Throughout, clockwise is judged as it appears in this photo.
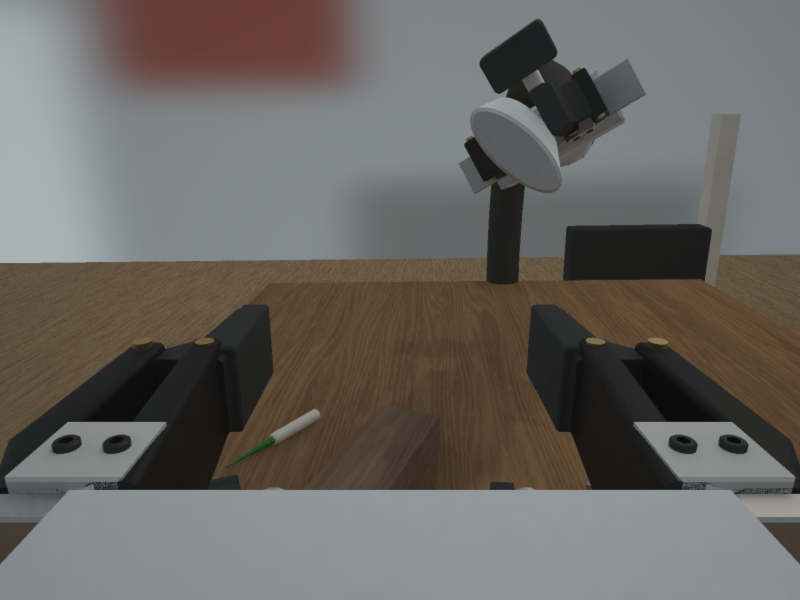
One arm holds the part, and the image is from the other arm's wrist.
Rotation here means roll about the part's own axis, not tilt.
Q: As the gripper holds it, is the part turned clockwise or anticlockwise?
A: Anticlockwise
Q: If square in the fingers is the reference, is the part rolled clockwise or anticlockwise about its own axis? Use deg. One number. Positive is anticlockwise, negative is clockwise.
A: 18
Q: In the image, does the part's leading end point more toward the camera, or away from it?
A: Toward
